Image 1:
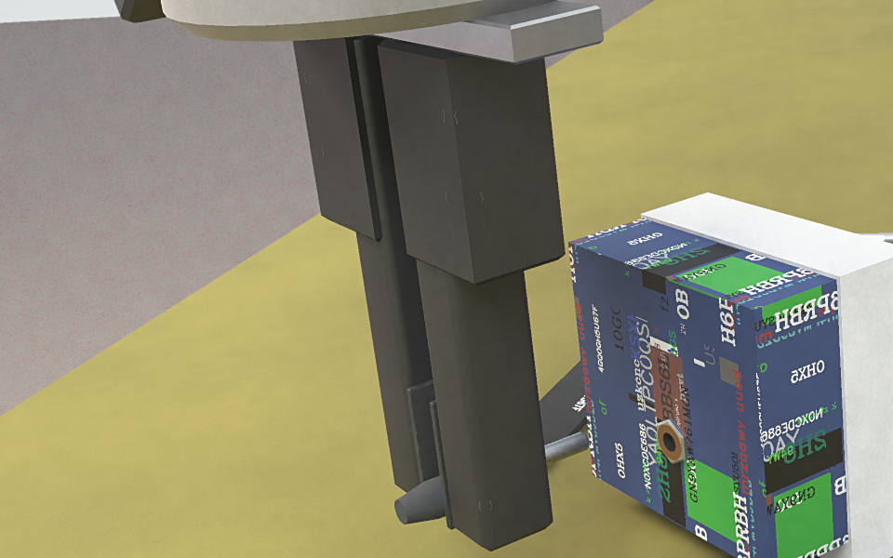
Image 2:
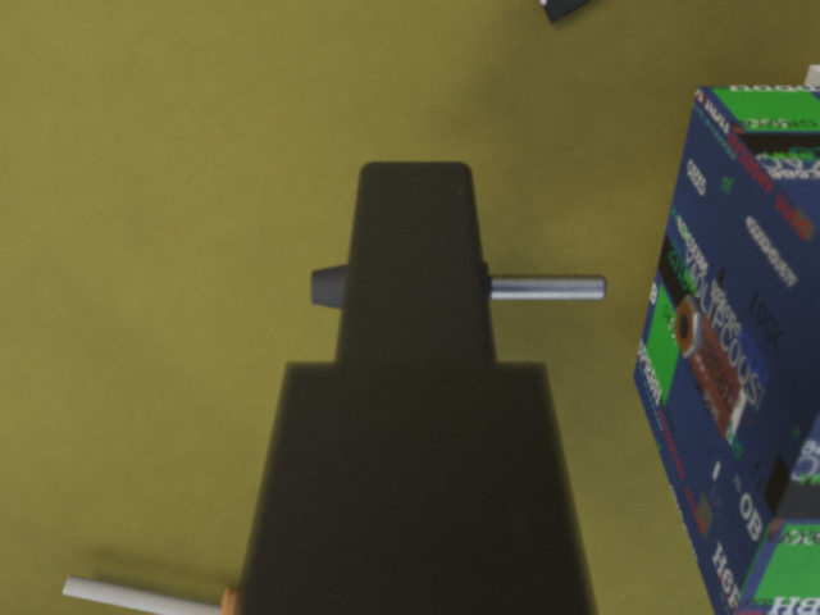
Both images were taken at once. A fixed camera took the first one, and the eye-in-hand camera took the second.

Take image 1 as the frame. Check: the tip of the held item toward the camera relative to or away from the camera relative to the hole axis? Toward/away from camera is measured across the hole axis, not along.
away
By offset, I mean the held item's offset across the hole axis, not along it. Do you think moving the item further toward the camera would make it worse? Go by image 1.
No
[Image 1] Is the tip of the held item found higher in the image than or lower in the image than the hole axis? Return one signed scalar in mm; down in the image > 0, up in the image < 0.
-6.9
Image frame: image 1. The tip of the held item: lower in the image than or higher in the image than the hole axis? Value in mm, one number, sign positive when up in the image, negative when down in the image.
6.9
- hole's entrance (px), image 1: [669, 442]
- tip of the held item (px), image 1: [585, 440]
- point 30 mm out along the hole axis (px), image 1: [551, 490]
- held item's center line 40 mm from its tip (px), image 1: [421, 504]
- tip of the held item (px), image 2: [604, 287]
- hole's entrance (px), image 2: [684, 326]
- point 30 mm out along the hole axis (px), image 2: [499, 325]
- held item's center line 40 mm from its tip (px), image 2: [343, 287]
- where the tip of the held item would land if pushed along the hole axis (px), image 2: [701, 287]
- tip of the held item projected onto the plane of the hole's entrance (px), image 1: [641, 418]
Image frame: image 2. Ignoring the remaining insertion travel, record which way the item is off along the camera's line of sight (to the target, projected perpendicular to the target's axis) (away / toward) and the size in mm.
Toward, 7.4 mm
